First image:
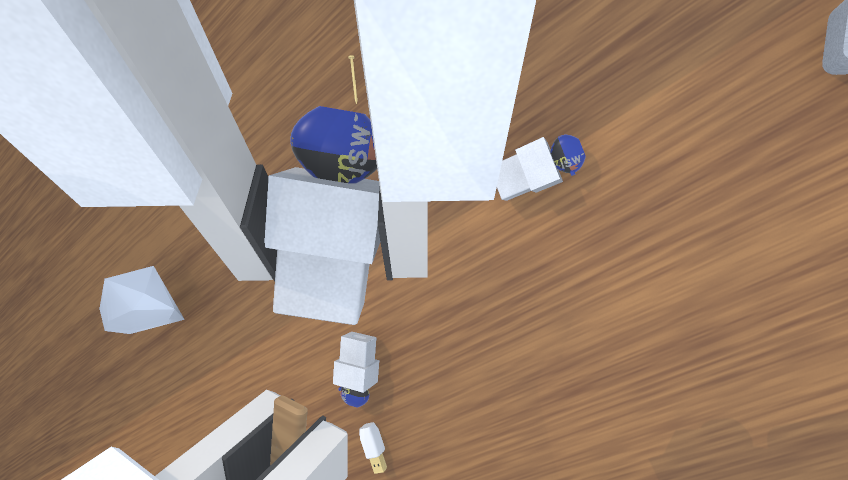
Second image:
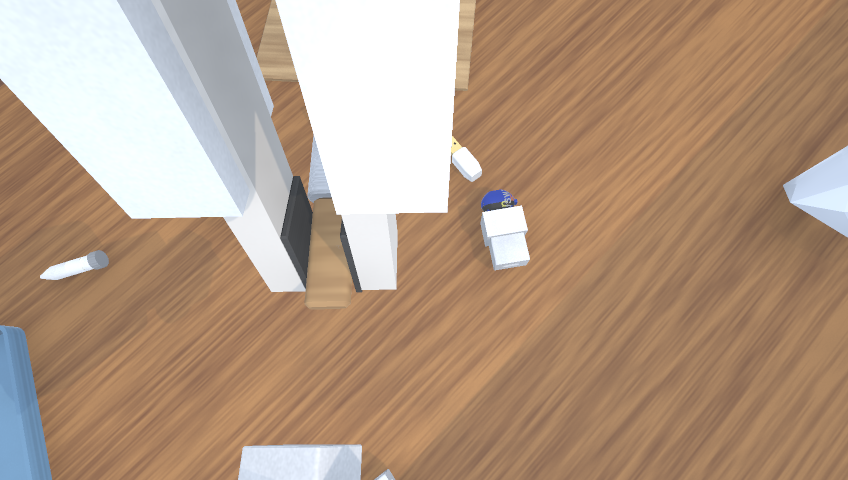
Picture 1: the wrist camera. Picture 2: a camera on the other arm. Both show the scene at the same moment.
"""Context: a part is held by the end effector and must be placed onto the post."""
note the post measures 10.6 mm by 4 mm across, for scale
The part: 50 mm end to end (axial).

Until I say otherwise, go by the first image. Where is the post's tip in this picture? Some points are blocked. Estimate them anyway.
(291, 402)

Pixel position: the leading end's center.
(321, 307)

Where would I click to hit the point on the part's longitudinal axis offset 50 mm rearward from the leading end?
(342, 110)

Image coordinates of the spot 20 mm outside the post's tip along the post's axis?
(296, 337)

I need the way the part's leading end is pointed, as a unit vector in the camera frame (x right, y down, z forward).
[-0.16, 0.95, 0.27]

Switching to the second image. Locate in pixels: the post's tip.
(327, 307)

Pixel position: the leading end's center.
(303, 445)

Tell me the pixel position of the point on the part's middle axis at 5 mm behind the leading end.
(300, 472)

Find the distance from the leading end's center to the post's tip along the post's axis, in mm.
28.6 mm

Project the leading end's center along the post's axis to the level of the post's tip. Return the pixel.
(314, 313)

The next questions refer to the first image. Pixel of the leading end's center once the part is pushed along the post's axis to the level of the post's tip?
(312, 401)

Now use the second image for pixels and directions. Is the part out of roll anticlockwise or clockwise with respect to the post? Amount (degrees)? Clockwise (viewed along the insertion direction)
Anticlockwise, 27°

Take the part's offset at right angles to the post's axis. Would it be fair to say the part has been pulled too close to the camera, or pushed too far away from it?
pushed

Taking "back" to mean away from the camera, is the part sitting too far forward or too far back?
too far back

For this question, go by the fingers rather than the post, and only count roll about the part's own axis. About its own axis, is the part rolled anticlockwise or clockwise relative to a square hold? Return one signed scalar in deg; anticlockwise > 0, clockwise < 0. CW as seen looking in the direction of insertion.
0

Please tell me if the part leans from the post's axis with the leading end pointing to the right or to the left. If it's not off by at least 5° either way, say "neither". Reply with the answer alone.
neither

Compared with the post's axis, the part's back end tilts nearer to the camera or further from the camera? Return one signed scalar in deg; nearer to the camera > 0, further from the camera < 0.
0

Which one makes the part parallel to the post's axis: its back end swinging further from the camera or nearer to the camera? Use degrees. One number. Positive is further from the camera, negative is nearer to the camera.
0

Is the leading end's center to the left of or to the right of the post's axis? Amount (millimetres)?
Left, 2.9 mm

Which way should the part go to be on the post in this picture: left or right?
right

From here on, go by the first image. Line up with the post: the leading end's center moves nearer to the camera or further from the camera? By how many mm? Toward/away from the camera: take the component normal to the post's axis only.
Nearer, 0.5 mm
